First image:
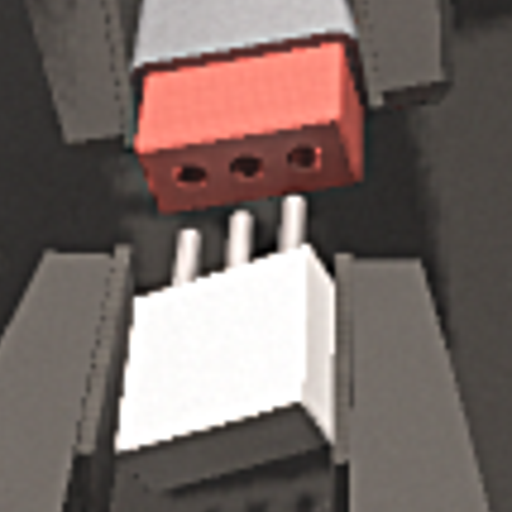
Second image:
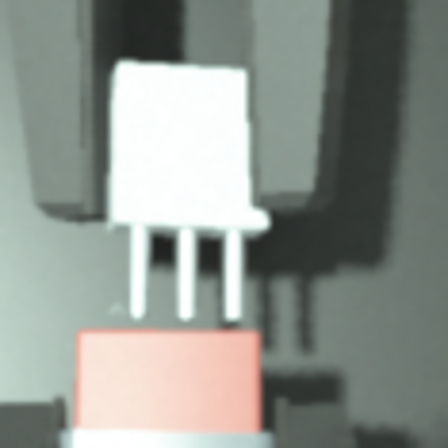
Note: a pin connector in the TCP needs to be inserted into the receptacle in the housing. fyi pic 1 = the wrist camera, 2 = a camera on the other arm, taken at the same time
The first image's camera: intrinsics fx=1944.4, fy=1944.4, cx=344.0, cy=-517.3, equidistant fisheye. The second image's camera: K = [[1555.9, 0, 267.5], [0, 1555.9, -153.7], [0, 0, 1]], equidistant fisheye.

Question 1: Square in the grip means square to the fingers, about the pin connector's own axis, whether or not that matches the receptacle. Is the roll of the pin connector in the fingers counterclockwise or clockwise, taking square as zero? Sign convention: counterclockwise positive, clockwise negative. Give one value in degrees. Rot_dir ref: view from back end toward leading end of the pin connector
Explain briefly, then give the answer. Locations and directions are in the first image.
Across its leading end, its midline runs from (180,240) to (303,200)
Square in the fingers, that would run from (172,219) to (310,222)
So it's rolled about 26° counterclockwise
Answer: 26

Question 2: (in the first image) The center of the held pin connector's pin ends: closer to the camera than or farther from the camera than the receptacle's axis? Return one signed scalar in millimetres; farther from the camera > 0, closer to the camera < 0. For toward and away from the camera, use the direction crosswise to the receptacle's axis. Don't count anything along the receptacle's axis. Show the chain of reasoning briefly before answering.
The first image: leading end at (241,221), receptacle at (247,168)
The second image: leading end at (186,318), receptacle at (170,334)
Let g be the gap along the axis, d the offset away from the first image's camera, and s the offset to the right in the first image
s ≈ -0.1 mm
In the first image it looks 4.7 mm out along the axis: 0.65 g + 0.76 d = 4.7
In the second image it looks 1.8 mm out along the axis: 0.99 g - 0.11 d - 0.05 s = 1.8
Solving: g = 2.3 mm, d = 4.2 mm
Answer: 4.2

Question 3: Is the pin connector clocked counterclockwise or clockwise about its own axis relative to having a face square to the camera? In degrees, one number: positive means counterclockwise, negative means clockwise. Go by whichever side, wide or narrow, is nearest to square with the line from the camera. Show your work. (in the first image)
Across its leading end, its midline runs from (180,240) to (303,200)
Square to the camera, that would run from (172,214) to (310,226)
So it's rolled about 30° counterclockwise
Answer: 30

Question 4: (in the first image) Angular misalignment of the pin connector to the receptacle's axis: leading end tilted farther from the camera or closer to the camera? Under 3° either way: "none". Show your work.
If it were straight, the pin connector would be seen about 42° from end-on
It's seen about 42° from end-on
Its back end leans 42 - 42 = 0°
Answer: none

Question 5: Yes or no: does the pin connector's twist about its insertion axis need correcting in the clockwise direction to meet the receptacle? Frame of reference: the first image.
Yes

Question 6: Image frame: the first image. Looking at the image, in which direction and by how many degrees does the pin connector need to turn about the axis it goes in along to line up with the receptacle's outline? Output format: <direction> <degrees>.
clockwise 12

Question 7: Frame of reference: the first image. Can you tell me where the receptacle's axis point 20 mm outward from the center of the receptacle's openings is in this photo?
(234,328)

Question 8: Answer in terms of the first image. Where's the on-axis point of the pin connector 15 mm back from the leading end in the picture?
(232,341)

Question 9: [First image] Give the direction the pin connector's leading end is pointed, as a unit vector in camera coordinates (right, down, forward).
[0.01, -0.35, 0.94]

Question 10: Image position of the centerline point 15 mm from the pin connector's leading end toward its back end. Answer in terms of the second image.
(187,180)

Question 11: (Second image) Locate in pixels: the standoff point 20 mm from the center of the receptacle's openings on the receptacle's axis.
(172,146)

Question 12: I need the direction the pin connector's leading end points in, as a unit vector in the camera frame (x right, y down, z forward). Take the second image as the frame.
[0.01, 0.91, -0.42]

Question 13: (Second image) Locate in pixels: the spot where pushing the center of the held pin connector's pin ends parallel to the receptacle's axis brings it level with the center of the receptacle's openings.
(186,339)

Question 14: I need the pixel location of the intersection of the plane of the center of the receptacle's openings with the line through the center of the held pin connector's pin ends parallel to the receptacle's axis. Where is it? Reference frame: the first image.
(243,204)
